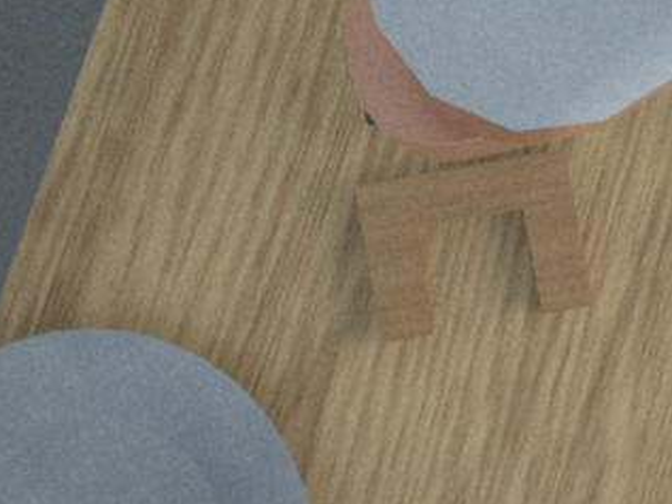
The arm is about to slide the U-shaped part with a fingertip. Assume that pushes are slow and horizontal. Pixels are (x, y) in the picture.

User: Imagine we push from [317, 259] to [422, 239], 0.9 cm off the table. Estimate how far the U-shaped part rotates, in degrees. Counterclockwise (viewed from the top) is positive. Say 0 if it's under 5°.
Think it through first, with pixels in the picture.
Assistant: In the picture, it goes mostly right.
The center of mass is at [471, 231].
The push's line passes through the center of mass.
Pushing right, through the center of mass, slides it with almost no turn.
Answer: 0
